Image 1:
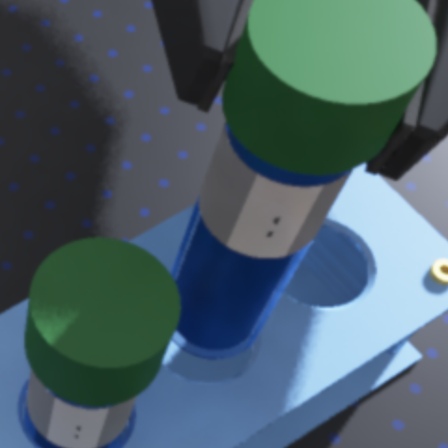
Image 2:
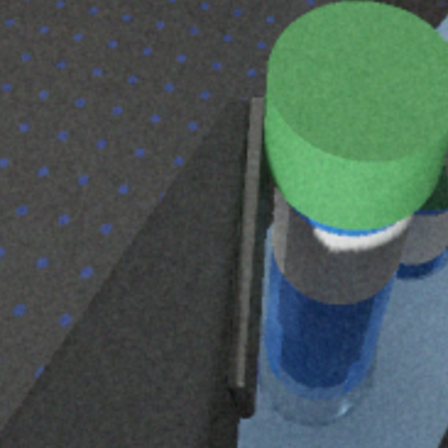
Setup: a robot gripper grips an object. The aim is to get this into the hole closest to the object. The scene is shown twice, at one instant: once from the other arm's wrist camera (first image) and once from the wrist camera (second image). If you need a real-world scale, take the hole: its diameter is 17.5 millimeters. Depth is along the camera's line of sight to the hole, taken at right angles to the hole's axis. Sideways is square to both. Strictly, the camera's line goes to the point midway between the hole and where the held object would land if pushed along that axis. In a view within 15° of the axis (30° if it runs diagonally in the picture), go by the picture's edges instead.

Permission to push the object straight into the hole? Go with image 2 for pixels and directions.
Yes. It's lined up and straight, so push it straight in.
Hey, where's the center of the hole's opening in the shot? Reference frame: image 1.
(202, 333)
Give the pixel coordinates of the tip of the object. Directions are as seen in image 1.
(208, 317)
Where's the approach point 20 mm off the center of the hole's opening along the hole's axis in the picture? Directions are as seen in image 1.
(230, 271)
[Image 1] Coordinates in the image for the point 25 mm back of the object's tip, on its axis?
(247, 233)
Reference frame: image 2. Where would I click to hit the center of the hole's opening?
(315, 354)
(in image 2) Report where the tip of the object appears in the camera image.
(319, 341)
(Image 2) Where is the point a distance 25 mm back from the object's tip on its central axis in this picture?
(333, 261)
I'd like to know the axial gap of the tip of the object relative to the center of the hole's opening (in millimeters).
5.5
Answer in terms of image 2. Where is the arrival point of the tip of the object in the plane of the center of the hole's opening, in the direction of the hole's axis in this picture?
(316, 355)
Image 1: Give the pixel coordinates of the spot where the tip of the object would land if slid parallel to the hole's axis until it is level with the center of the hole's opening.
(201, 332)
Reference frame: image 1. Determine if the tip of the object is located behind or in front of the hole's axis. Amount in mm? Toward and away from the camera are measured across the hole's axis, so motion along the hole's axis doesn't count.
0.1 mm behind
